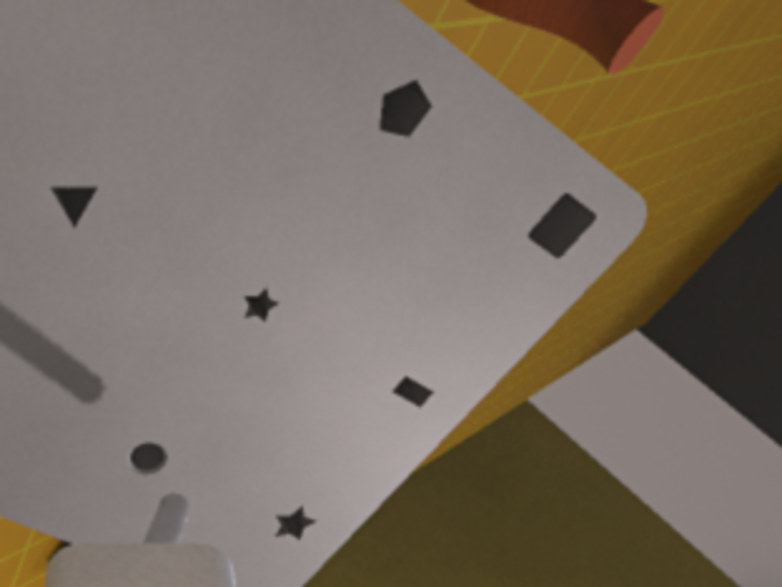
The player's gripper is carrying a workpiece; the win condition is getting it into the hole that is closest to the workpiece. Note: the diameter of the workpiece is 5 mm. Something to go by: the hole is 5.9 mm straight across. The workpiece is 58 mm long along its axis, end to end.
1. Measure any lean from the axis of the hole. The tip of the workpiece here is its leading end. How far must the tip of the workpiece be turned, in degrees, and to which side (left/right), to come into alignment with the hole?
17 degrees, left

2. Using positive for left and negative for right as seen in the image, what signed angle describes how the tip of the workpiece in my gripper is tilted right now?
-17°

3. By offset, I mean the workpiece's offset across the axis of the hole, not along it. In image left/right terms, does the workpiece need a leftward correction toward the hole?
Yes

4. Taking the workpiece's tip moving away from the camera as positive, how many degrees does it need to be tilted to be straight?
-13°

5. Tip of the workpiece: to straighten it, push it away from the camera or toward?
Toward

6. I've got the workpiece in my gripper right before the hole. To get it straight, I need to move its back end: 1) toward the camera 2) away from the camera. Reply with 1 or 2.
2
